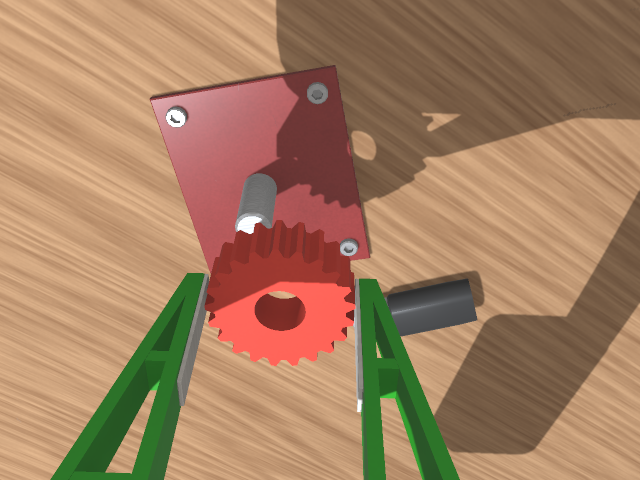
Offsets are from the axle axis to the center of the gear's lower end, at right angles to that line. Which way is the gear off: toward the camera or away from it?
Toward the camera, 1.5 mm.
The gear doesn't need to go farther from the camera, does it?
Yes, it does.
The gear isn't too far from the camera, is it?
No, it isn't.
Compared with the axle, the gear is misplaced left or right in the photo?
Right
